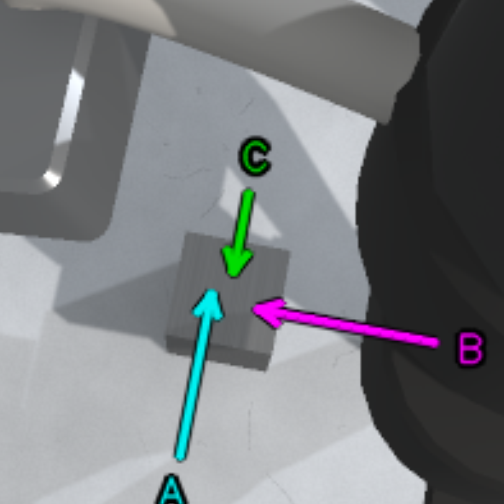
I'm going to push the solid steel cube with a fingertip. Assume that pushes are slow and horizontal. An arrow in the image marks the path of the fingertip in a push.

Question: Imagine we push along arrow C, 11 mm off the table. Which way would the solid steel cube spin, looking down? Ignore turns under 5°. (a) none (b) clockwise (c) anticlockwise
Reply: a
